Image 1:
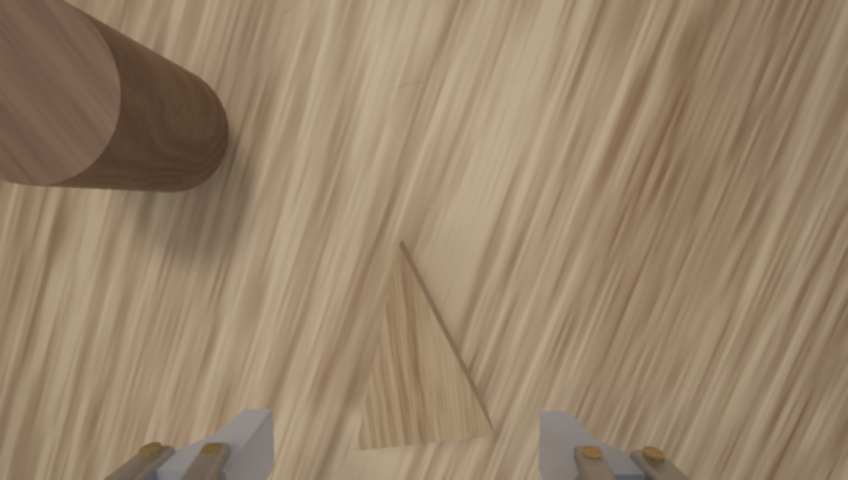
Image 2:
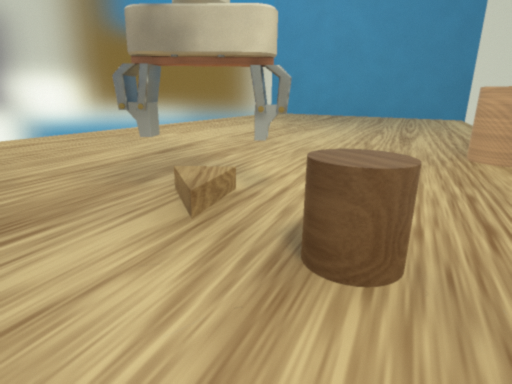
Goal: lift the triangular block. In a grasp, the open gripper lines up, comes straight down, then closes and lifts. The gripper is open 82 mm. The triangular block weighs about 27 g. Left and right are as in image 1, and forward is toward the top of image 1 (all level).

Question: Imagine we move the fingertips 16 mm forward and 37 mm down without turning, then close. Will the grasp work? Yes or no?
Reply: Yes
